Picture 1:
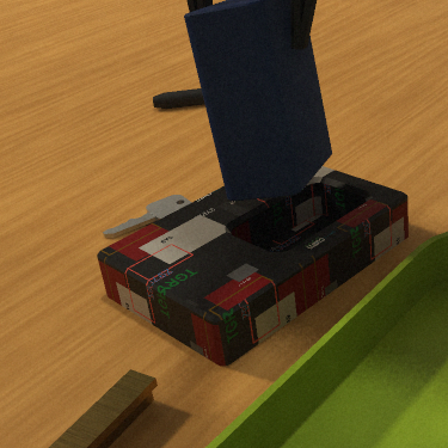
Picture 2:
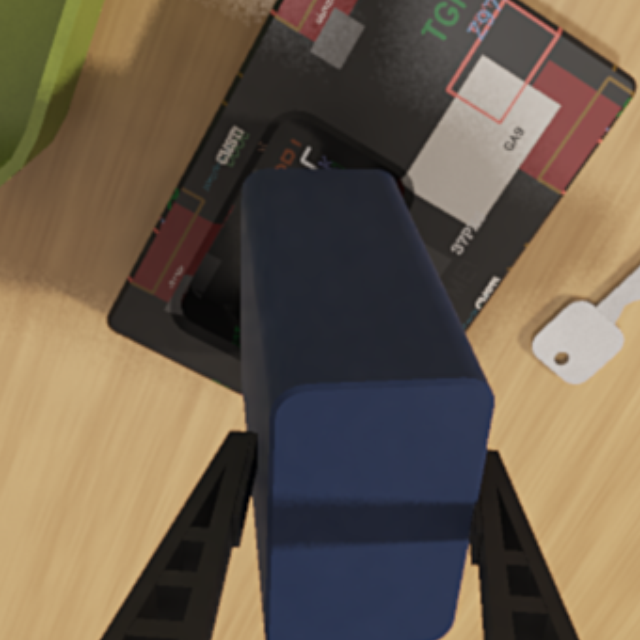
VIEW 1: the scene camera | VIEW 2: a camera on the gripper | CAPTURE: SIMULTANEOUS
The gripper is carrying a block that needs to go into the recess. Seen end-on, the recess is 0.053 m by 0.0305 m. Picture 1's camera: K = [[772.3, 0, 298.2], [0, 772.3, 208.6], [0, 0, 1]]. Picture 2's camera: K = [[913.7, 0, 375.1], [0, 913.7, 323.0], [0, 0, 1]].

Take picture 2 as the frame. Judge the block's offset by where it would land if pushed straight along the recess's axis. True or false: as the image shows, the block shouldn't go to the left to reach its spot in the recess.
False
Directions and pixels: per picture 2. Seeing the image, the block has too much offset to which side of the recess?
The right
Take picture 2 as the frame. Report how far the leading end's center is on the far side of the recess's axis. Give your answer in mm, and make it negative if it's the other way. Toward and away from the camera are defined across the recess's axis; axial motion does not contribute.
1
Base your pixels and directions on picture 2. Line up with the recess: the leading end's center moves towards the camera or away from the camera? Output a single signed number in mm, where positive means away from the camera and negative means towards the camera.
-1
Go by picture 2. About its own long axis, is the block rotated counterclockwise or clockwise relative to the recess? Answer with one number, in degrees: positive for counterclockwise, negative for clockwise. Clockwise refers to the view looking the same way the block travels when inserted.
28
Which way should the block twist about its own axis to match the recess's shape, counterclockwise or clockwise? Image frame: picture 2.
clockwise
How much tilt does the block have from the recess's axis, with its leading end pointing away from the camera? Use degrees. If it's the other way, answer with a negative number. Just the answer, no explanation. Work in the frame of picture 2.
-7
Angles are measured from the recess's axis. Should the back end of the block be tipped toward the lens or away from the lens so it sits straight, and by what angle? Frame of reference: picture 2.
Toward the lens, 7°
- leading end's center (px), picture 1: (282, 176)
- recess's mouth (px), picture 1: (299, 211)
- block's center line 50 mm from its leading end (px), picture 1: (256, 49)
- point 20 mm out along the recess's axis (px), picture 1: (294, 166)
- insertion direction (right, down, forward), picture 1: [0.09, 0.87, 0.48]
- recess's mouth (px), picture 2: (289, 252)
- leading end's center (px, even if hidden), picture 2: (314, 287)
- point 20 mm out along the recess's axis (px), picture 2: (284, 288)
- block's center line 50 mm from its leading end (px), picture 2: (352, 447)
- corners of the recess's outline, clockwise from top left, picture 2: (287, 110), (414, 185), (291, 378), (170, 316)
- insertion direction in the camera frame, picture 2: [-0.04, -0.42, 0.91]
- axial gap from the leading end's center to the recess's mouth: 15 mm
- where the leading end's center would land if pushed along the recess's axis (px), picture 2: (316, 262)
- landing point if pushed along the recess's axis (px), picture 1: (286, 208)
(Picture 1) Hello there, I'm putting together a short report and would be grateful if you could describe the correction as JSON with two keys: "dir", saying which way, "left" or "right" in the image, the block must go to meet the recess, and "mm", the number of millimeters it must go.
{"dir": "right", "mm": 5}
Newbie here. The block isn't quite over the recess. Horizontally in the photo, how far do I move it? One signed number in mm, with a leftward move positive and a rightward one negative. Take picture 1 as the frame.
-5 mm
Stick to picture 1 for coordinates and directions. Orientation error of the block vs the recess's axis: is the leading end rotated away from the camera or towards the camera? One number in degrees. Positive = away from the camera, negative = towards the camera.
-10
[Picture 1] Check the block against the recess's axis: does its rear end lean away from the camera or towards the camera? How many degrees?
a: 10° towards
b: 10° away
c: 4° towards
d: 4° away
b
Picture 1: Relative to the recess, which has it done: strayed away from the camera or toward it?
away
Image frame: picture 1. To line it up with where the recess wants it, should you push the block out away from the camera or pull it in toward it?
Pull in
